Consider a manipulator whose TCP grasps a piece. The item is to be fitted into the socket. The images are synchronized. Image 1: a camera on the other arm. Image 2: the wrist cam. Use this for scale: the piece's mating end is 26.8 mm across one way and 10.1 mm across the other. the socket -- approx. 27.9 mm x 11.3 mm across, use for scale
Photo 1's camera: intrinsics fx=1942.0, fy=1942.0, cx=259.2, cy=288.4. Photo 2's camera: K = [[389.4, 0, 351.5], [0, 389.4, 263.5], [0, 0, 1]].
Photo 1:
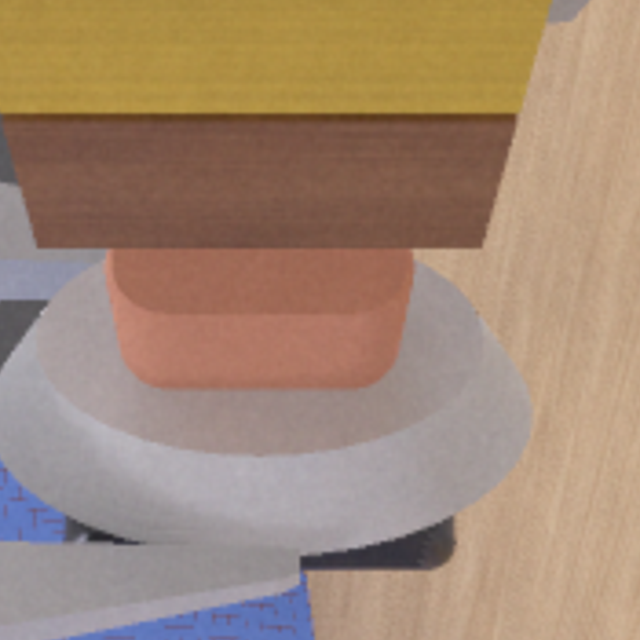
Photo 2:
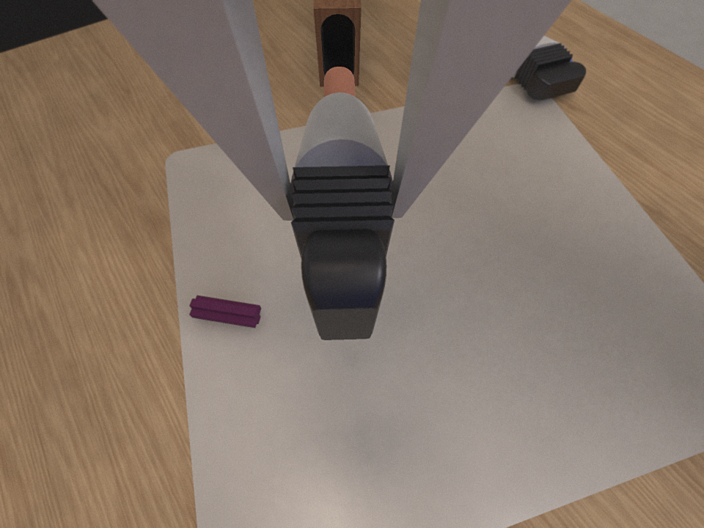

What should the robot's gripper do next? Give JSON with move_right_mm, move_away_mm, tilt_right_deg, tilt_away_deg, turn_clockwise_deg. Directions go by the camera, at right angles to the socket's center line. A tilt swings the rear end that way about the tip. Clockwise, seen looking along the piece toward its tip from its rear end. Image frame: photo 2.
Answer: {"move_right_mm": 0.0, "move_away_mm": 0.0, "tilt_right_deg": 0, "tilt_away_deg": 0, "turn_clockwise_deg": 0}
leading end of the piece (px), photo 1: (259, 260)
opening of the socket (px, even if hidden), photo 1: (259, 149)
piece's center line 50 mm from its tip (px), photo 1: (259, 431)
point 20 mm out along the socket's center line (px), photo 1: (259, 250)
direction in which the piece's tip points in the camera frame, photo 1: [0.00, -0.36, -0.93]
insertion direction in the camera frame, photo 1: [0.00, -0.36, -0.93]
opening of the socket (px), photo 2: (338, 51)
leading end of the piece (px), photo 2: (339, 97)
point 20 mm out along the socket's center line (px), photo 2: (339, 92)
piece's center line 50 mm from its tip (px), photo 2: (342, 223)
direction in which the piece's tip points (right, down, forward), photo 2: [-0.03, -0.92, 0.38]
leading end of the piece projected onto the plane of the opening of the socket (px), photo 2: (338, 51)
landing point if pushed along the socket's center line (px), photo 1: (259, 149)
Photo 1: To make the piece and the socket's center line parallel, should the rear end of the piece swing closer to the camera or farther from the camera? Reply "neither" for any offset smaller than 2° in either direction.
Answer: neither
